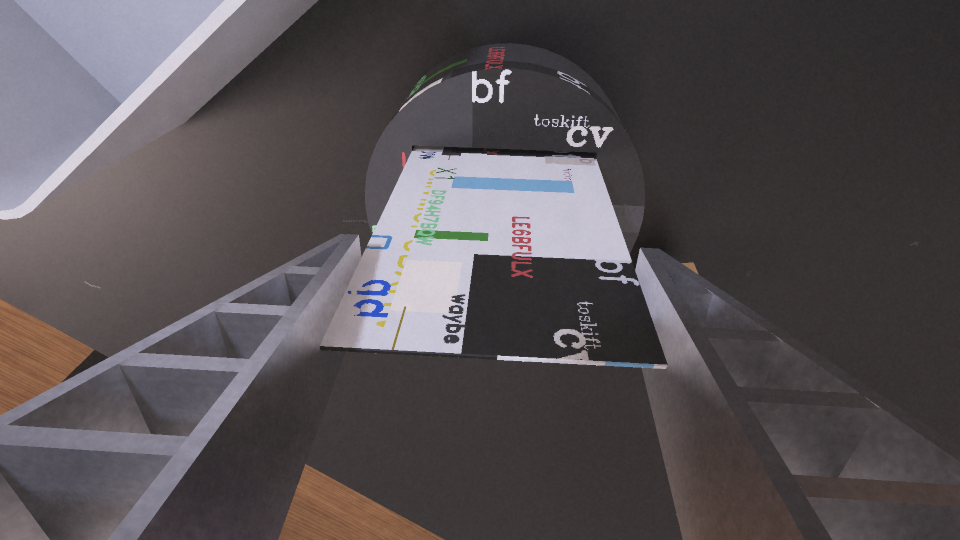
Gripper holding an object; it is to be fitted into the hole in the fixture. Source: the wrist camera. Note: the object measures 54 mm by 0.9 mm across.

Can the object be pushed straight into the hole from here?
Yes. It's lined up and straight, so push it straight in.
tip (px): [503, 155]
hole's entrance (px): [503, 152]
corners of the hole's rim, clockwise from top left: [413, 145], [595, 152], [594, 158], [413, 151]
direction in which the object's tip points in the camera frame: [0.06, -0.55, 0.83]
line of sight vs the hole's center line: 21°
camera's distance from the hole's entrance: 15.8 cm
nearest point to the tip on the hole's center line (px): [503, 155]
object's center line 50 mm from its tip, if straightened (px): [497, 241]
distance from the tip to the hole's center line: 0 mm
